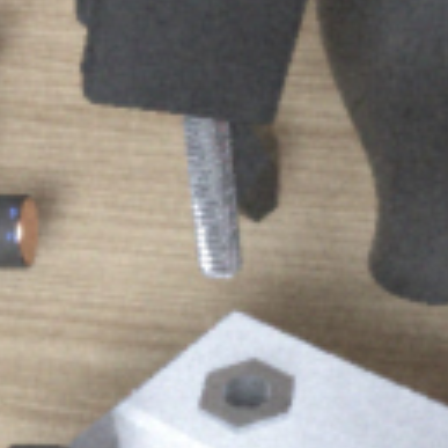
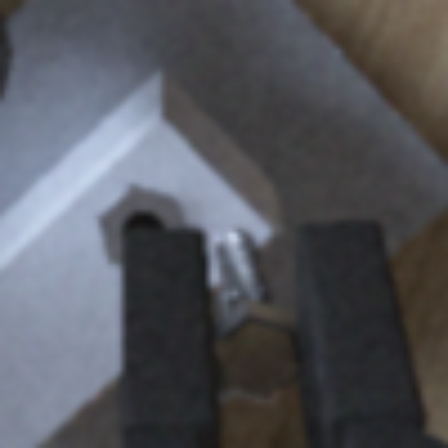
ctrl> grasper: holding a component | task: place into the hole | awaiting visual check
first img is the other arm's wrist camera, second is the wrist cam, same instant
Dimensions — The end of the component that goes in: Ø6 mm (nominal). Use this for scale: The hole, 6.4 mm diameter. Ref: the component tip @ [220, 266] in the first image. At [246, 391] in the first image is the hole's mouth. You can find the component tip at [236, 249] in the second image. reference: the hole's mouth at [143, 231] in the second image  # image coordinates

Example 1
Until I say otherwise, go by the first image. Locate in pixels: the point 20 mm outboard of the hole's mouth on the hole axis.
[233, 269]
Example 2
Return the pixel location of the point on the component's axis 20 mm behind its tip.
[207, 135]
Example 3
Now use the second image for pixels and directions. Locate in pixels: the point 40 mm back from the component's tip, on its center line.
[258, 360]
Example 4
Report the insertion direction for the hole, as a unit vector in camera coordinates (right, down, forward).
[-0.02, -0.19, 0.98]
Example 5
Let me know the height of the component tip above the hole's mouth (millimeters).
11 mm
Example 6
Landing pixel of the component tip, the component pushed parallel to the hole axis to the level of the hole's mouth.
[232, 224]
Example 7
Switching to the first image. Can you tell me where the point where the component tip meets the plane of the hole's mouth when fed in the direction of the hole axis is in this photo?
[227, 331]
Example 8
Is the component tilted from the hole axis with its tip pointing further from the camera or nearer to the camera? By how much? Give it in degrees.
nearer, 0.5 degrees
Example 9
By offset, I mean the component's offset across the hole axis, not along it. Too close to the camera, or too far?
Too far.
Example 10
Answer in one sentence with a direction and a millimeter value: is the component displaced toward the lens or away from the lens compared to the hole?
It is displaced 13 mm away from the lens.
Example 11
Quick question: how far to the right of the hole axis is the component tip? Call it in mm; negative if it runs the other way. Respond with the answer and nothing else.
-2
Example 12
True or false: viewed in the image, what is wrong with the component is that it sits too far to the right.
False
